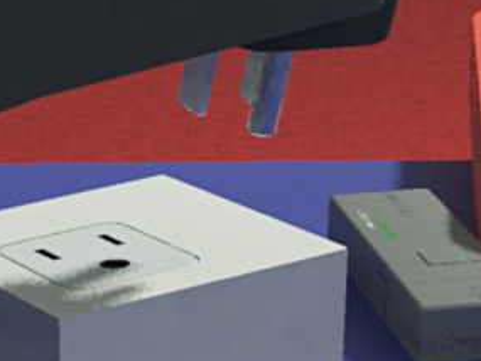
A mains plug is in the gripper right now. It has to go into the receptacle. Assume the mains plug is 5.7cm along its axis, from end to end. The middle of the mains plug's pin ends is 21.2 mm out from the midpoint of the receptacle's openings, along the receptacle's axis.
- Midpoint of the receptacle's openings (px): (95, 254)
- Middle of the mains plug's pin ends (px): (239, 118)
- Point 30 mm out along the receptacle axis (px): (93, 77)
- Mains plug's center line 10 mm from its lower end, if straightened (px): (240, 57)
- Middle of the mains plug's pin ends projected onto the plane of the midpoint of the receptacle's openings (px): (237, 241)
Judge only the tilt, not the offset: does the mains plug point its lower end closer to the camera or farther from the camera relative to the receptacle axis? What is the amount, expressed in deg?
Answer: 6° farther
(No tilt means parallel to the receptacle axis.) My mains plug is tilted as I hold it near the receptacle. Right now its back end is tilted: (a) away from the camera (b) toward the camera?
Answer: b
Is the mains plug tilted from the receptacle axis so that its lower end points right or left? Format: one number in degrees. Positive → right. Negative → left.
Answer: -11
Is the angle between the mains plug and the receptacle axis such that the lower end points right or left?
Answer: Left
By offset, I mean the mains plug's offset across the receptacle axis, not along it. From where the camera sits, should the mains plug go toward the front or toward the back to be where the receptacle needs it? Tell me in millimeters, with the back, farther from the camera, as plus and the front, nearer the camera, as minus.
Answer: -5 mm
